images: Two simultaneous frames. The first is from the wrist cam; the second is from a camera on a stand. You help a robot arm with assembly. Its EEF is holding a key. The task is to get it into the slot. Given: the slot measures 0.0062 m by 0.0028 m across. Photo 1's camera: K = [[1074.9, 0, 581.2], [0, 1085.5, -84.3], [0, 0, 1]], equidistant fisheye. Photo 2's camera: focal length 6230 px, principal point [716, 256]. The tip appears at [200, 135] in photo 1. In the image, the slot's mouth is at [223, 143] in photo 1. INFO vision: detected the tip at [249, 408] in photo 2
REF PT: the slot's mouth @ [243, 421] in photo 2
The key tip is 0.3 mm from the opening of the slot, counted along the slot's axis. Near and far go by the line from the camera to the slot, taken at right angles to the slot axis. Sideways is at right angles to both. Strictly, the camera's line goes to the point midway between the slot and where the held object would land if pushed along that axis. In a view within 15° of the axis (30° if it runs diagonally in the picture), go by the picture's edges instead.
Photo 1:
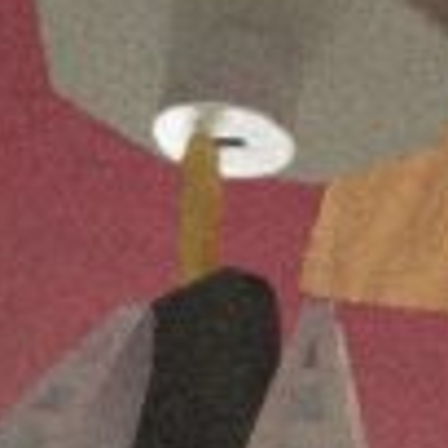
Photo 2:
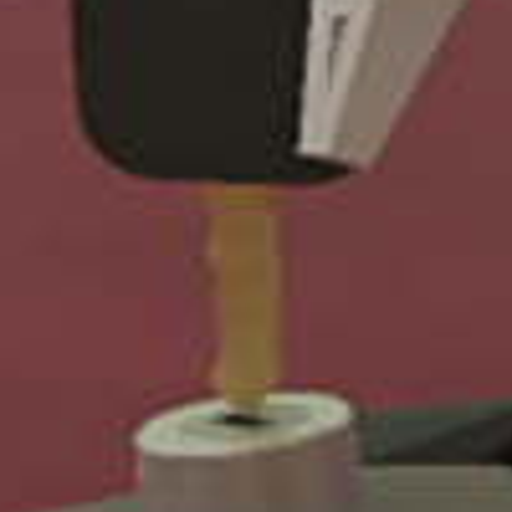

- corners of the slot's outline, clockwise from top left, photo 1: [197, 138], [241, 136], [249, 147], [205, 149]
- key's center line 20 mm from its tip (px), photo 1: [196, 281]
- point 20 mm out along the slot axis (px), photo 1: [203, 287]
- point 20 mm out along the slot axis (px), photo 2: [213, 198]
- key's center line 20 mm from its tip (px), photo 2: [235, 189]
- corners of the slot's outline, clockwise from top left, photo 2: [207, 421], [231, 413], [278, 421], [254, 429]
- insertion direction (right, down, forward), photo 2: [0.11, 0.97, 0.22]
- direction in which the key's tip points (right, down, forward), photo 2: [0.03, 0.95, 0.31]
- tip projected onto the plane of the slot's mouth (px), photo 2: [249, 411]
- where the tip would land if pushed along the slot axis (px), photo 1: [201, 133]

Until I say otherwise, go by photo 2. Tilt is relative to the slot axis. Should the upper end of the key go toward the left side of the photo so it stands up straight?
Yes

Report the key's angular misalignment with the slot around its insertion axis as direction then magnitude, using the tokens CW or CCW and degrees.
CCW 31.2

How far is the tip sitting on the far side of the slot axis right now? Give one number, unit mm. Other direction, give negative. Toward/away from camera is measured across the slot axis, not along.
3.3

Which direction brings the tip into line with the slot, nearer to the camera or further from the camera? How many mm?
nearer, 3.3 mm

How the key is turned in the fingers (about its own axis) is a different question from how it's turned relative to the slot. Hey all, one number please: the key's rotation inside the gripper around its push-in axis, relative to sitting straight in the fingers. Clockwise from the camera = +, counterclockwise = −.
-31.2°

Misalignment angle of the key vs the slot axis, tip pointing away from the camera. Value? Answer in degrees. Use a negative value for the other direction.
5.3

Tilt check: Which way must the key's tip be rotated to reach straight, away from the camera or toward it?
The tip must be rotated 5.3° toward the camera.
